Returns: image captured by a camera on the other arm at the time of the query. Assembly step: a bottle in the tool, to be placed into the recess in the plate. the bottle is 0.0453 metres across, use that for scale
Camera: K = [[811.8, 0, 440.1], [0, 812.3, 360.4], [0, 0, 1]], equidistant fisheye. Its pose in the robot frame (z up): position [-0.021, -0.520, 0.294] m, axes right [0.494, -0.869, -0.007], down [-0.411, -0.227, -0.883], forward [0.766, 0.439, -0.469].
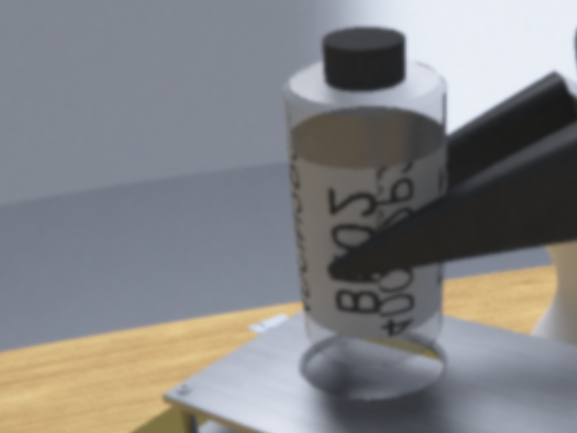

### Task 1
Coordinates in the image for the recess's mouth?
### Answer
(372, 360)
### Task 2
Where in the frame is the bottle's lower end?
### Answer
(373, 326)
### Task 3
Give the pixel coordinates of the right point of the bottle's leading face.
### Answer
(435, 323)
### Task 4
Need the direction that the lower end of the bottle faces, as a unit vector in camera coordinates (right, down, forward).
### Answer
[-0.02, 0.77, 0.64]
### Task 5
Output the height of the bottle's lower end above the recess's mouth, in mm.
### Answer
13.4
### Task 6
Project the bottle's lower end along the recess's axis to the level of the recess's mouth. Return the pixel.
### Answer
(375, 362)
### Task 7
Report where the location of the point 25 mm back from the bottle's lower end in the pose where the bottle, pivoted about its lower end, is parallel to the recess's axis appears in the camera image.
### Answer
(370, 255)
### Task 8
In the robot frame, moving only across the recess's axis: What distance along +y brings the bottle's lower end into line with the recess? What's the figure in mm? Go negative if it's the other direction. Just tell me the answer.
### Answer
1.6
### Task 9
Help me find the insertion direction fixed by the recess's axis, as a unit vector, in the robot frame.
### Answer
[0.00, 0.00, -1.00]
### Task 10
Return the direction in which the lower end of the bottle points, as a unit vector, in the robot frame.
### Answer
[0.16, 0.12, -0.98]
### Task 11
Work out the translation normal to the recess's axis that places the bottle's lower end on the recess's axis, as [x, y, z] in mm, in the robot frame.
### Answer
[0.6, 1.6, 0.0]
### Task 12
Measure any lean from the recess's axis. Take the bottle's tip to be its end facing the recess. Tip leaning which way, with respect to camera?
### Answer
Away from the camera.
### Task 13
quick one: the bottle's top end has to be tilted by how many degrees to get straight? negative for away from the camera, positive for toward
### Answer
-11.6°
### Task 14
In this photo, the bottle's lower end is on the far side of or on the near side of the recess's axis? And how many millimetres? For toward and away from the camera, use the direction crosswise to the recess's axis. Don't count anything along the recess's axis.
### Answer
1.4 mm to the near side
